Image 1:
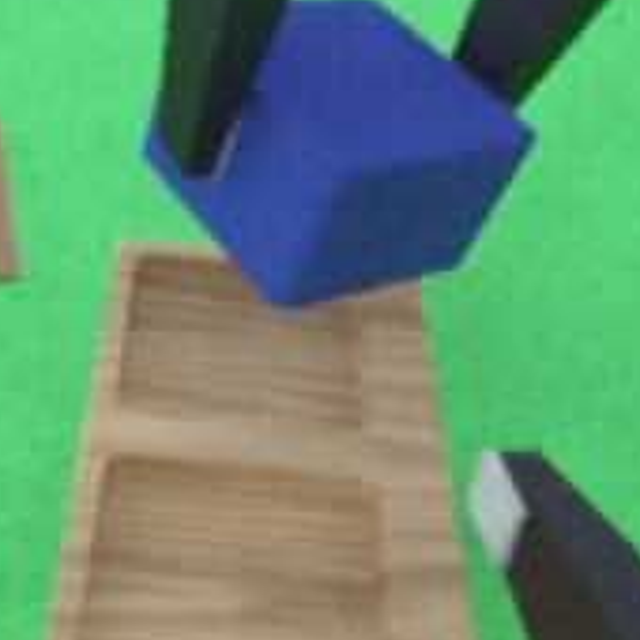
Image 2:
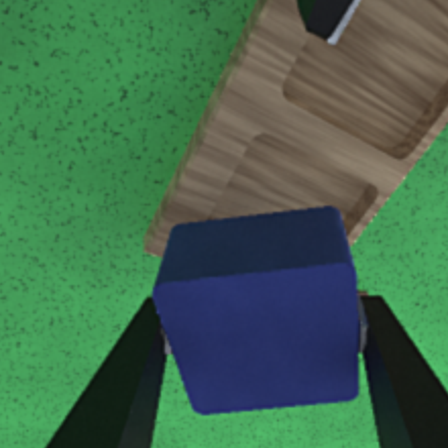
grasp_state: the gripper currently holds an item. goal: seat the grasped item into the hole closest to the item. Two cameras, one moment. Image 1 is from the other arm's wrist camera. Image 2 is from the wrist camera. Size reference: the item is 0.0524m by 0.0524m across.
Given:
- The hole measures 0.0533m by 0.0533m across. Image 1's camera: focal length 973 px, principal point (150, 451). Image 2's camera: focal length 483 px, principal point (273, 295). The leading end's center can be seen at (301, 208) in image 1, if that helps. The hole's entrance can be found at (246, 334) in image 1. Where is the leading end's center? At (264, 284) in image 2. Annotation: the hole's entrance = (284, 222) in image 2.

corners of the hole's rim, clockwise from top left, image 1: (137, 251), (359, 271), (374, 433), (112, 409)
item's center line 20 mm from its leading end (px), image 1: (338, 123)
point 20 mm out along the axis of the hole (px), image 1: (257, 261)
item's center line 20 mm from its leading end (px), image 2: (264, 323)
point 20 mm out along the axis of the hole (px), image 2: (297, 255)
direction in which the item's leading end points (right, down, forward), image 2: [-0.02, -0.61, 0.79]
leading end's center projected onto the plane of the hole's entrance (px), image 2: (251, 237)
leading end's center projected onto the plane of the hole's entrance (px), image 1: (282, 307)
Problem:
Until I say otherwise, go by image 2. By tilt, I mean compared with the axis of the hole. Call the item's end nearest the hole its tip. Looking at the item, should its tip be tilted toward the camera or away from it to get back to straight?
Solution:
toward
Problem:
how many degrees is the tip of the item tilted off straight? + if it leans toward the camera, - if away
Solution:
-8°
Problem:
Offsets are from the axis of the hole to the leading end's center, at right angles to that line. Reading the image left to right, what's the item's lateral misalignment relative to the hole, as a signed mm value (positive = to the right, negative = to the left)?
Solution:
-13.3 mm
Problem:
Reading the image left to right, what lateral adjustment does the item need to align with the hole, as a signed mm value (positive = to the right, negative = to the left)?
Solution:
+13.3 mm
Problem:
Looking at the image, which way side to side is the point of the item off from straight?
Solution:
Right
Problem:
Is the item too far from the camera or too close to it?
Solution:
Too far from the camera, by 1.7 mm.
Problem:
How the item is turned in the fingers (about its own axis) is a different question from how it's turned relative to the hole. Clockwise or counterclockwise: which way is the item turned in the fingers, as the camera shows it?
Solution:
counterclockwise
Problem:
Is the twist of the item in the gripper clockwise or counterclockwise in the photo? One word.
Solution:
counterclockwise
